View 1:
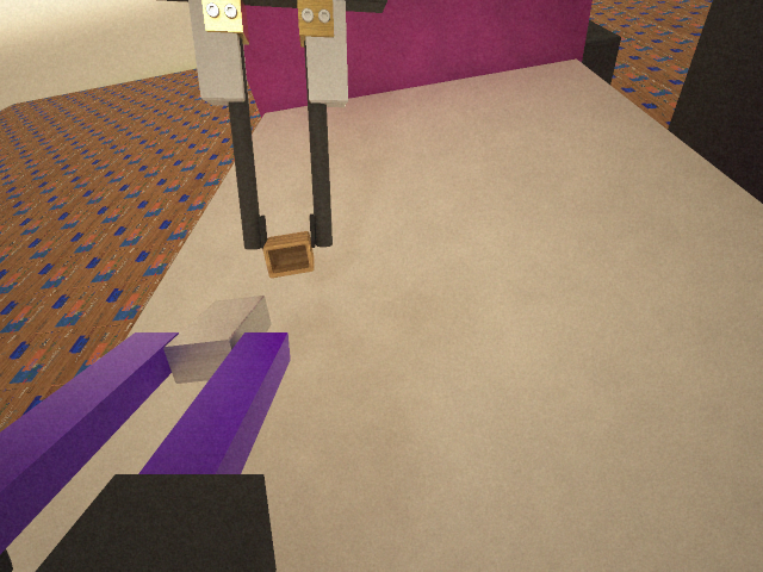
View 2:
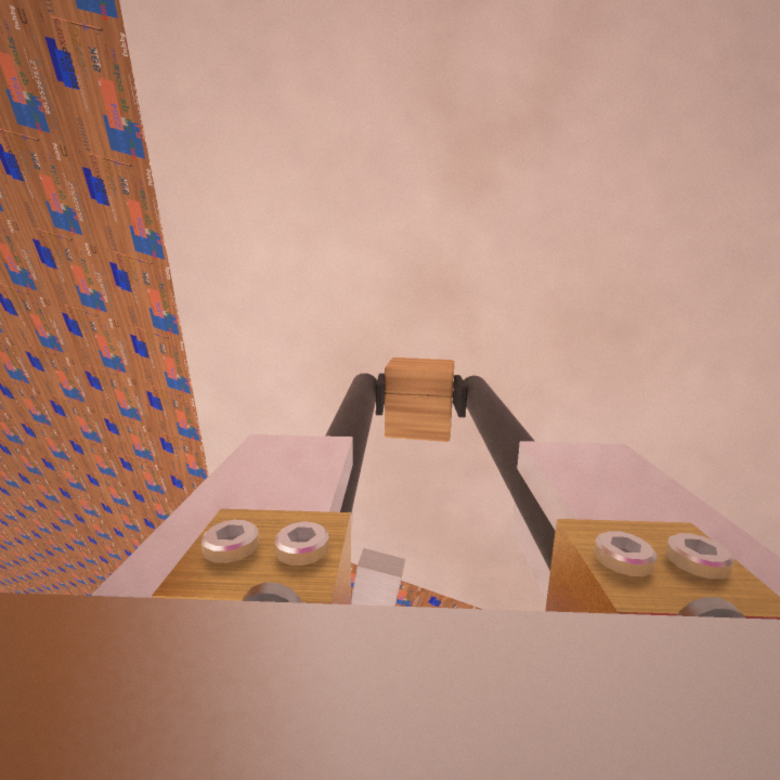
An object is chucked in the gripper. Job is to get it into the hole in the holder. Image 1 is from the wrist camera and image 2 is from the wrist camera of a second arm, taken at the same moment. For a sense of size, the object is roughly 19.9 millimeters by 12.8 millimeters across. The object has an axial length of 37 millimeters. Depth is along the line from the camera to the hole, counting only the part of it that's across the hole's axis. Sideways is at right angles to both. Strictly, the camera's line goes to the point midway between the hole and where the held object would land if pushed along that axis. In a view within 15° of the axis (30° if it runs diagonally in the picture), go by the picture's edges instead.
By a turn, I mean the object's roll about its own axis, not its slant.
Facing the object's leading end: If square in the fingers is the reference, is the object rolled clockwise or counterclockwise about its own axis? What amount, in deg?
clockwise, 7°
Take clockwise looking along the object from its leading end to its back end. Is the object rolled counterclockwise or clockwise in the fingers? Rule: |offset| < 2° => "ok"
clockwise
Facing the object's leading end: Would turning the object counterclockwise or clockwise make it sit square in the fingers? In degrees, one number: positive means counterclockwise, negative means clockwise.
+7
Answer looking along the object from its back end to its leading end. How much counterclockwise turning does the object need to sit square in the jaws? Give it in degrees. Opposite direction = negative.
-7
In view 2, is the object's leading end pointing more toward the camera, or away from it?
toward
